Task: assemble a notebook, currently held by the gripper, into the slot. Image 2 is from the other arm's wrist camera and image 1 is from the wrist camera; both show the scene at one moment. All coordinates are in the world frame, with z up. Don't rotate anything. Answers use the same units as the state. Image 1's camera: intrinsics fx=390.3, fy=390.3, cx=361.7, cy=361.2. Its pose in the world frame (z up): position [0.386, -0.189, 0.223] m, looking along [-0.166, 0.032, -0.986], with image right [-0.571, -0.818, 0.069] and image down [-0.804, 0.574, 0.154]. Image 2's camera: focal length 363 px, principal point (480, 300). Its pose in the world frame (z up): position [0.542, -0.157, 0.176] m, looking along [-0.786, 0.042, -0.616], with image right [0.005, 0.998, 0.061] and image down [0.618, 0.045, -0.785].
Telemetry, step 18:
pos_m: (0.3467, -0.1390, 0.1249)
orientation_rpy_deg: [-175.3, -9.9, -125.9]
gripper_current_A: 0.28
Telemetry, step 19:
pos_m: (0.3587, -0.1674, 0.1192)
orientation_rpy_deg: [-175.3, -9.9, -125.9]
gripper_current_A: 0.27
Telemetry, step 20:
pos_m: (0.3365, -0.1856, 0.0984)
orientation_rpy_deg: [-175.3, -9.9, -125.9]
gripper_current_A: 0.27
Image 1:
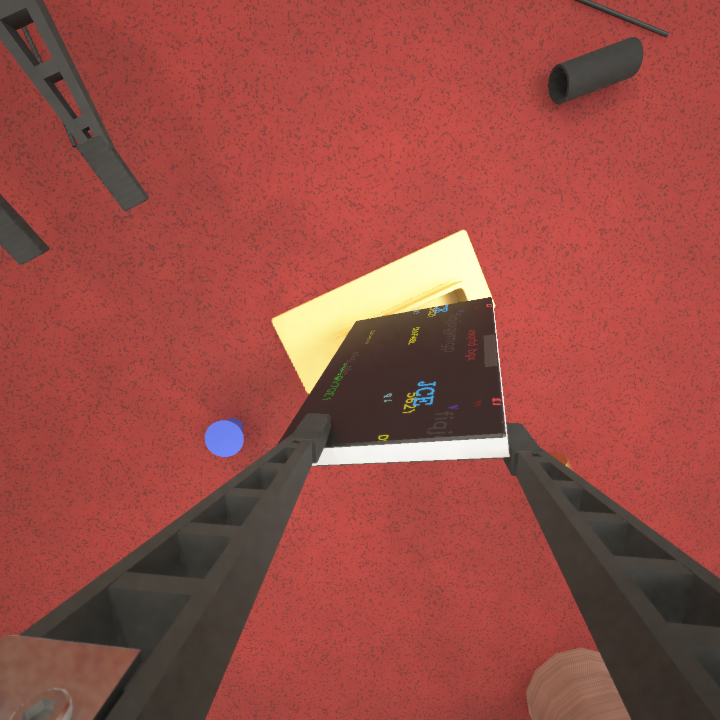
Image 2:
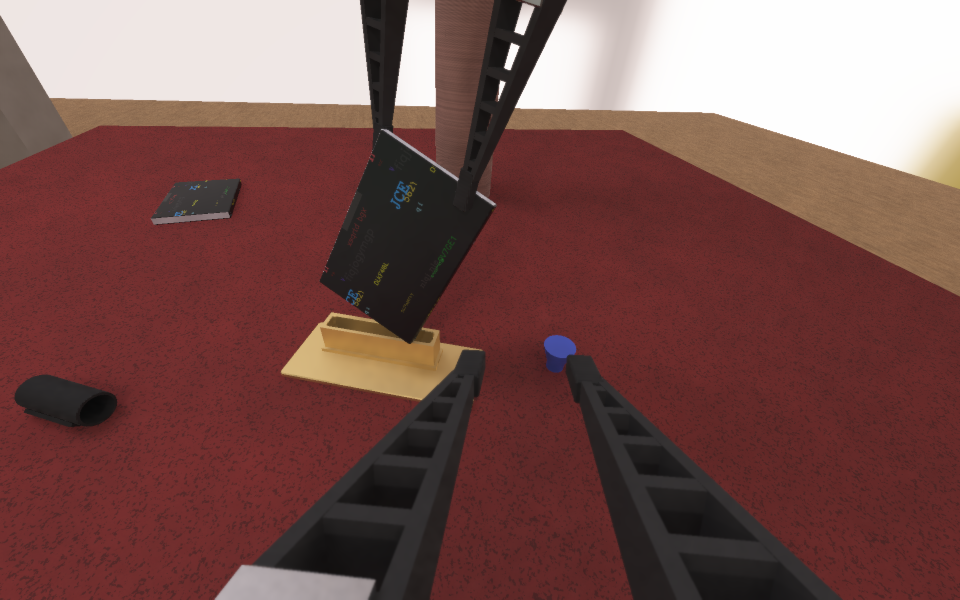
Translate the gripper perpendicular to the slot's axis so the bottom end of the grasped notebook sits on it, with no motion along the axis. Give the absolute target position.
(0.3358, -0.1789, 0.0984)
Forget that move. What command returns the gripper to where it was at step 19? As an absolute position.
(0.3587, -0.1674, 0.1192)
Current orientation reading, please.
[-175.3, -9.9, -125.9]
